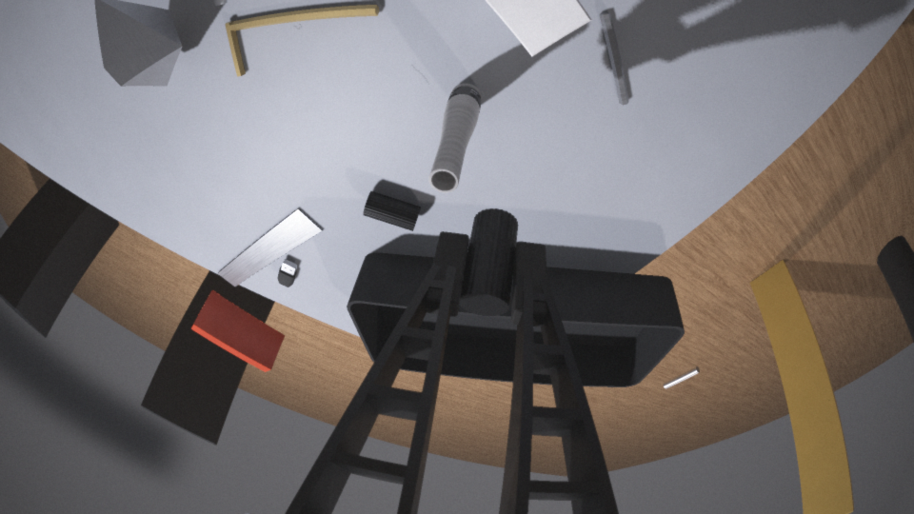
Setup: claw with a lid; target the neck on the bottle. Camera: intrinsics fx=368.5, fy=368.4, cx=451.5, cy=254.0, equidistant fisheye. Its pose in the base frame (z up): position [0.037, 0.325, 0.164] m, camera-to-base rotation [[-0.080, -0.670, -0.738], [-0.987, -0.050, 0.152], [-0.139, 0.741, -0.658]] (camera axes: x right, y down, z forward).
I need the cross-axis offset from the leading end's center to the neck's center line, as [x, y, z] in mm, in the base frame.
[14.8, 17.3, 0.0]
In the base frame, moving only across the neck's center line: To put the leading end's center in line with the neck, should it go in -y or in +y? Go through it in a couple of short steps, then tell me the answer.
Move right ≈ -19.6 mm, along [-0.17, -0.99, 0.00]
Move away from the camera ≈ -11.7 mm, along [-0.99, 0.17, 0.00]
y: -19.6 × -0.99 + -11.7 × 0.17 = 17.4 mm
=> +y
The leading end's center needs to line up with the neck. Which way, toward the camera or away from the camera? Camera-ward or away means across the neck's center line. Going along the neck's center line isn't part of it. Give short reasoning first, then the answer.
Leading end at (495, 222), neck at (443, 181)
Gap along the axis ≈ 3.3 mm
Pushed straight on, it lands at (496, 216)
Its miss has a component of 26.3 px away from the camera
Scale that way ≈ 2.26 px/mm
Offset = 26.3 / 2.26 = 11.6 mm
=> toward
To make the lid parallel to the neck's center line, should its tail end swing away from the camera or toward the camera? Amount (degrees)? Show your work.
If it were straight, the lid would be seen about 43° from end-on
It's seen about 52° from end-on
Its tail end leans 52 - 43 = 9° away from the camera, so its leading end points toward the camera
=> toward, 9 degrees
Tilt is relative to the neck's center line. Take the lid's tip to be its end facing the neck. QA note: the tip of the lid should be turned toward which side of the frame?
Left
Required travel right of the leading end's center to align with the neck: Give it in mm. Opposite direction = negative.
-19.6
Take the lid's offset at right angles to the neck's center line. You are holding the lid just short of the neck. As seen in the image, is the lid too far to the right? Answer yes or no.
Yes
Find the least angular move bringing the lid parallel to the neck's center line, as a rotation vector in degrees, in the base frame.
[3, 9, 0]
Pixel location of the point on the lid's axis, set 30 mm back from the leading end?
(484, 301)
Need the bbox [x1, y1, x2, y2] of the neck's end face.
[428, 168, 458, 193]
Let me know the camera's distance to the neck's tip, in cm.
12.2 cm
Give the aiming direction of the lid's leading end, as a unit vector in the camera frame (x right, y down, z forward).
[0.18, -0.83, 0.53]
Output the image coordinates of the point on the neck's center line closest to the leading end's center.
(441, 187)
